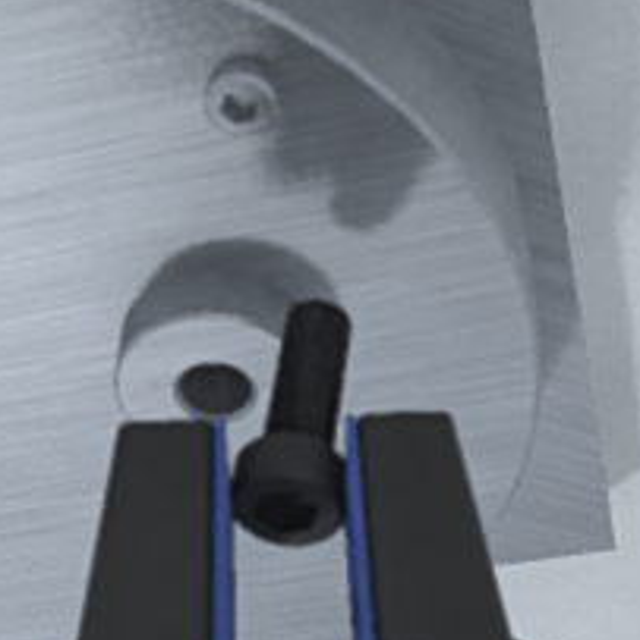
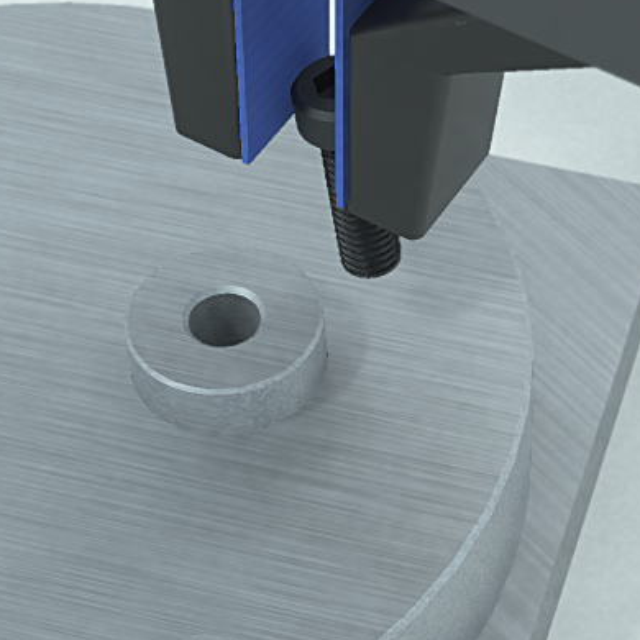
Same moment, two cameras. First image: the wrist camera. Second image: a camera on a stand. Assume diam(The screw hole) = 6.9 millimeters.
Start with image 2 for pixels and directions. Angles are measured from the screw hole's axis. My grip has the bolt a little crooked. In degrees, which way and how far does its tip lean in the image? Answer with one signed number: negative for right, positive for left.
-4°
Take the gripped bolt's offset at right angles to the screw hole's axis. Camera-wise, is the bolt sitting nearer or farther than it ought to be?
farther
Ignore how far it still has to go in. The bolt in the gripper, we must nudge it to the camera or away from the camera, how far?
To the camera, 3.2 mm.
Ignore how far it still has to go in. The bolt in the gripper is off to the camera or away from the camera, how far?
Away from the camera, 3.2 mm.
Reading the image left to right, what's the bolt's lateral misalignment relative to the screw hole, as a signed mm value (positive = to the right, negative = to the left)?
+14.4 mm
